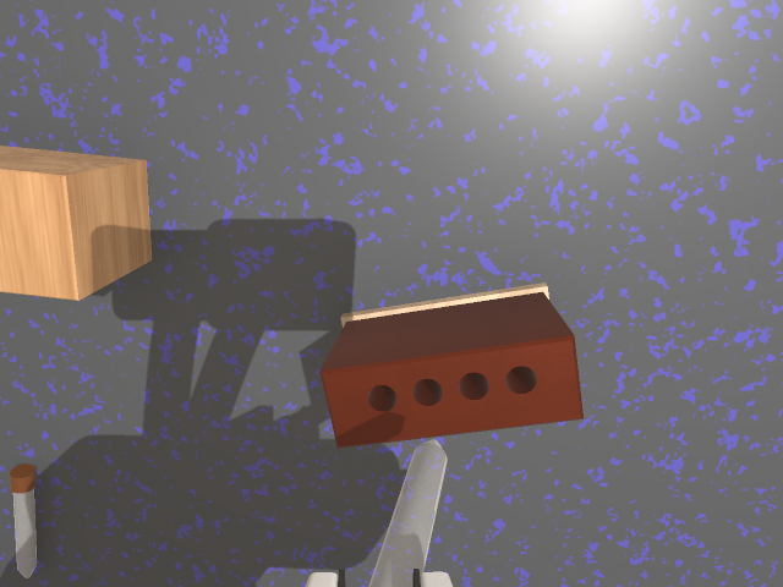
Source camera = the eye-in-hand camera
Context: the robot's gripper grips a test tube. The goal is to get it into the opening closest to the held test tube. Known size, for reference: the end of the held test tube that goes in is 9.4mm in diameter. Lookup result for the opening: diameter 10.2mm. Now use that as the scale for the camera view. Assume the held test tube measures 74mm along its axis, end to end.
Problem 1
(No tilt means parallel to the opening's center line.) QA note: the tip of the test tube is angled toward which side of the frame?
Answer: Right
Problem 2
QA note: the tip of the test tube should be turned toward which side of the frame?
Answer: Left
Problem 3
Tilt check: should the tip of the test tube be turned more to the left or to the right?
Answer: left
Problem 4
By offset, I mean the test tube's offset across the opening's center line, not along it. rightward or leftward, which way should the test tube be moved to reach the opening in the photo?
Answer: leftward
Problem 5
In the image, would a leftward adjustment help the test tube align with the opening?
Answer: Yes
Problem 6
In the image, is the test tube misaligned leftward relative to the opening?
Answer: No
